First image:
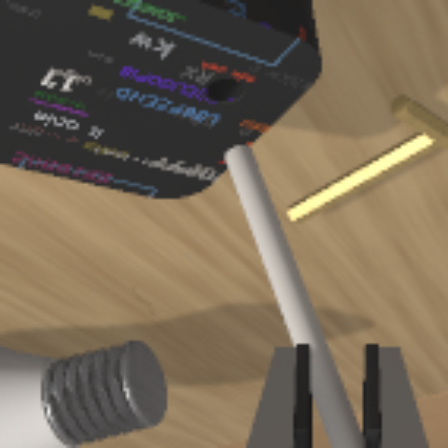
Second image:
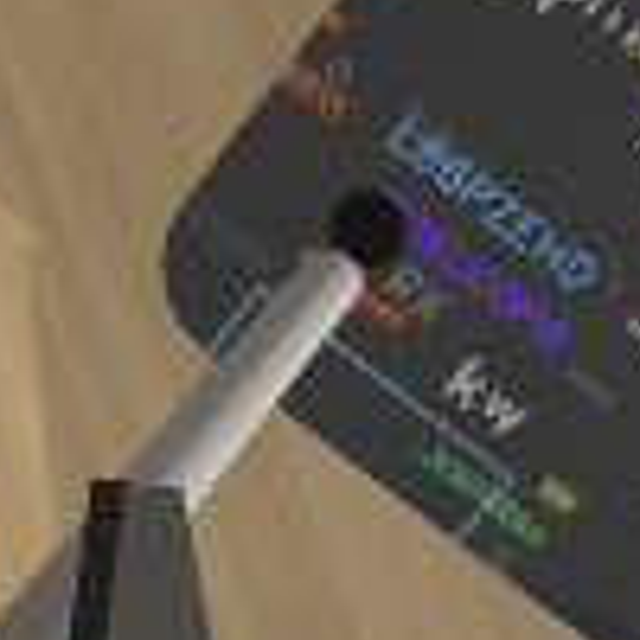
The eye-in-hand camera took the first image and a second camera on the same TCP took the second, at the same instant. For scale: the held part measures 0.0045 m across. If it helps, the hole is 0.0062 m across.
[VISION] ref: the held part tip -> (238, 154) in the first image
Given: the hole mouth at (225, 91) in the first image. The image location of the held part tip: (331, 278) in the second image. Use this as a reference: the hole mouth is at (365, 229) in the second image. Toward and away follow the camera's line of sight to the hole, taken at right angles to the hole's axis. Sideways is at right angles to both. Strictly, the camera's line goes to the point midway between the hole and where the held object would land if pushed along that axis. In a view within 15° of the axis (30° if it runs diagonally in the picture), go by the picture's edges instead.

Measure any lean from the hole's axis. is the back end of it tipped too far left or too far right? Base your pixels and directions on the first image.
right
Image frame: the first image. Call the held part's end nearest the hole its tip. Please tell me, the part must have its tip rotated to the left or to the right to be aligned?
To the right.
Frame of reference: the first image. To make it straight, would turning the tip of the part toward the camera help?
Yes
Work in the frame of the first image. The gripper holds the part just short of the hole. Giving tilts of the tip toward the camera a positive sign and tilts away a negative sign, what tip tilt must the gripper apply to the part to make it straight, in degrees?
+7°
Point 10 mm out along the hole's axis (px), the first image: (231, 141)
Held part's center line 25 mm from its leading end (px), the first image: (286, 280)
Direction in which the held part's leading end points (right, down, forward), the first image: [-0.33, -0.82, 0.47]
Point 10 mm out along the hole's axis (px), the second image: (348, 269)
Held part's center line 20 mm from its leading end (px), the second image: (227, 405)
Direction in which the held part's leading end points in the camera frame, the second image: [0.33, -0.42, 0.85]
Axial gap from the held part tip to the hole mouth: 12.5 mm
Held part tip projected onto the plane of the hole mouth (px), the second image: (353, 227)
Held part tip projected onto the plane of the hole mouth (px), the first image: (231, 91)
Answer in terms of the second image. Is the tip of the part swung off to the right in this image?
Yes.
